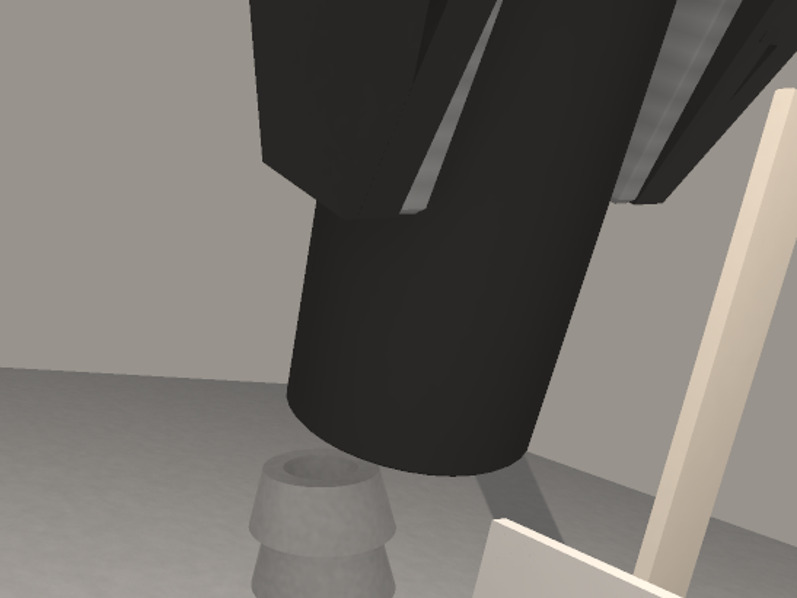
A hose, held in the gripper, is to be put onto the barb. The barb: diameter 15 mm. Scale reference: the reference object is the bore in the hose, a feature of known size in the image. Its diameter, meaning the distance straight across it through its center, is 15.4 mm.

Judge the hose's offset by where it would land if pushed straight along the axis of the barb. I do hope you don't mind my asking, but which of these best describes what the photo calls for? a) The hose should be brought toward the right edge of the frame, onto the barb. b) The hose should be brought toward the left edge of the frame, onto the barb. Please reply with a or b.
b
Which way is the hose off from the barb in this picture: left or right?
right
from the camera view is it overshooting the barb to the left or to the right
to the right
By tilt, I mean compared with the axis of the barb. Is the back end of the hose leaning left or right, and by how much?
Right, 10.6°
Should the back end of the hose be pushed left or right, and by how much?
Left, 10.6°
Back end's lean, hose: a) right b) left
a
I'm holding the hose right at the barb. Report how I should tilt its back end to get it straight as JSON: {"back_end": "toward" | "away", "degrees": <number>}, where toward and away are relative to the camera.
{"back_end": "away", "degrees": 11.7}
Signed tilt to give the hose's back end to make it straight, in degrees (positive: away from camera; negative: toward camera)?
+11.7°
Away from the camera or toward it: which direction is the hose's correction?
Away from the camera.
